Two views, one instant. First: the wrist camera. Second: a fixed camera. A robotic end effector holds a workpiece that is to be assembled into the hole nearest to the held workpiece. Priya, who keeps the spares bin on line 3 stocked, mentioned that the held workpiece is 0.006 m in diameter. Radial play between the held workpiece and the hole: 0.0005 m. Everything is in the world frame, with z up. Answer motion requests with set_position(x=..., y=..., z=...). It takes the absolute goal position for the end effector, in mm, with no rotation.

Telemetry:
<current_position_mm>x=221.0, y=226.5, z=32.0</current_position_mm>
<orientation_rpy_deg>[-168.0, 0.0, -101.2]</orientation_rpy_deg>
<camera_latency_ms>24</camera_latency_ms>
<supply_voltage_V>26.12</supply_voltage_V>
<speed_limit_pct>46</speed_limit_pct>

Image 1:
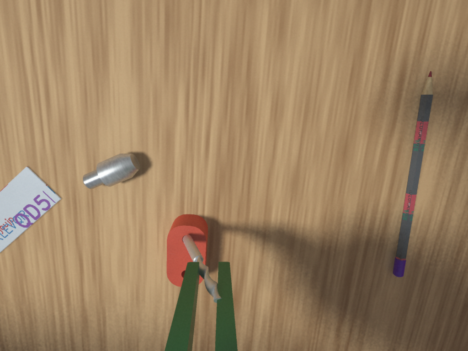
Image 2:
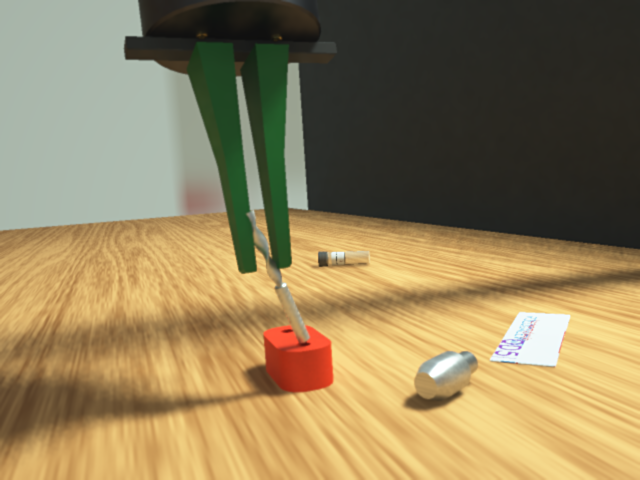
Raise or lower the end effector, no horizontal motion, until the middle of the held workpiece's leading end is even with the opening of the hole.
set_position(x=221.0, y=226.5, z=29.6)

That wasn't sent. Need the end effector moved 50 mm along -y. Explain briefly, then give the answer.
Now at x=221.0, y=226.5, z=32.0
Move by x=0.0, y=-50.0, z=0.0
x: 221.0 + 0.0 = 221.0
y: 226.5 - 50.0 = 176.5
z: 32.0 + 0.0 = 32.0
Answer: set_position(x=221.0, y=176.5, z=32.0)
